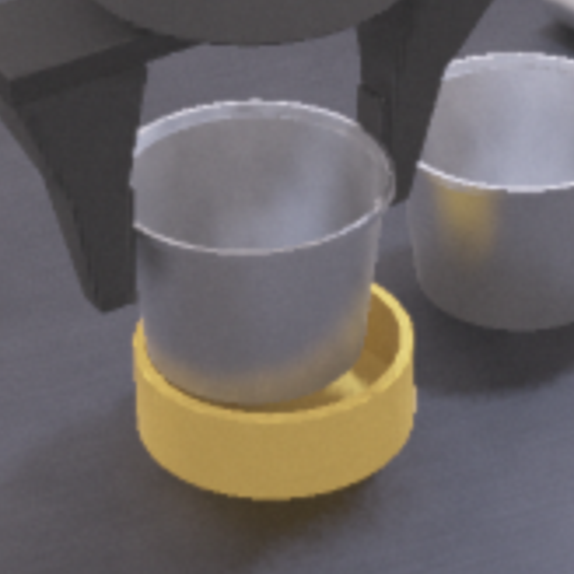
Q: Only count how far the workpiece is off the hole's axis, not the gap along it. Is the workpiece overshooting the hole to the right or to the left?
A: left
